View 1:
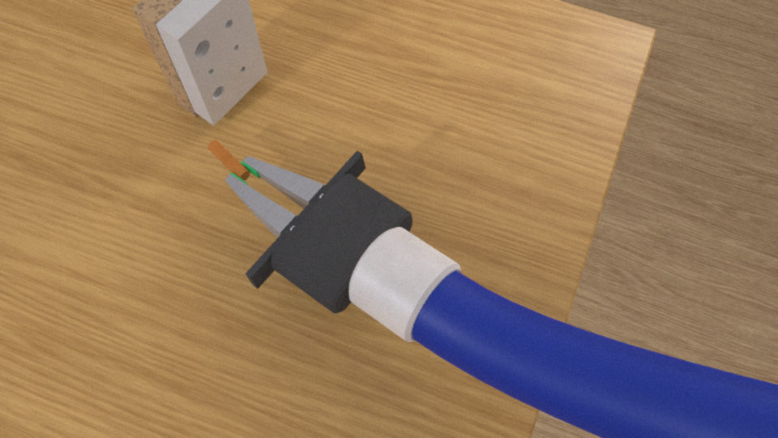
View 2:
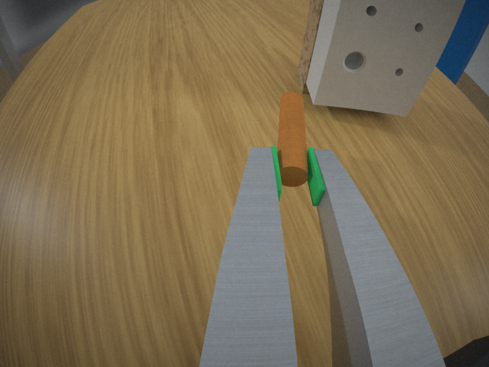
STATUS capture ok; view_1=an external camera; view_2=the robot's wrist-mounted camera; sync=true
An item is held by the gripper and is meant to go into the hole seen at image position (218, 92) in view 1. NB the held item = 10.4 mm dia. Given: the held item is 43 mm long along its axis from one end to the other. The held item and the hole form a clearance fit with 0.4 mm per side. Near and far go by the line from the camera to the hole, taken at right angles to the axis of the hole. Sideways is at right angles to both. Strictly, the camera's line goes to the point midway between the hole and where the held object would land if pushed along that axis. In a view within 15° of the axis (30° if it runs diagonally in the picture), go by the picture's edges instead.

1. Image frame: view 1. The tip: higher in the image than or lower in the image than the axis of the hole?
lower

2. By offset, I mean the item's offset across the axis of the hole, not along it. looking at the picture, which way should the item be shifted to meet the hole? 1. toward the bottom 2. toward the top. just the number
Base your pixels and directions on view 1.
2

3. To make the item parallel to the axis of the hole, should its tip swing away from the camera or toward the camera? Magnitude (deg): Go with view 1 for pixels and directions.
toward, 7 degrees

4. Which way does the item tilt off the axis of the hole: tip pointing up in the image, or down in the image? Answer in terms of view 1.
up

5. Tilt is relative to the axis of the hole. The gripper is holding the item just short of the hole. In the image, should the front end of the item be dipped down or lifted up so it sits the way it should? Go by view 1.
down
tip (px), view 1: (212, 145)
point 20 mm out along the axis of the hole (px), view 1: (236, 105)
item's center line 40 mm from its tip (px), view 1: (242, 174)
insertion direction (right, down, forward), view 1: [-0.79, -0.56, 0.25]
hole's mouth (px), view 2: (354, 62)
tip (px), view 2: (291, 101)
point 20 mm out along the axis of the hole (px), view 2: (369, 83)
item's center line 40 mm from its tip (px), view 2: (291, 170)
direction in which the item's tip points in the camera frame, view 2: [0.14, -0.79, 0.60]
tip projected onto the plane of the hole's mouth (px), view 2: (284, 73)
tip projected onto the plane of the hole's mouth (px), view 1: (192, 129)

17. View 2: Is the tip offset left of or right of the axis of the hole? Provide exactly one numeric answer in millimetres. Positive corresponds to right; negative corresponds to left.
-36.5
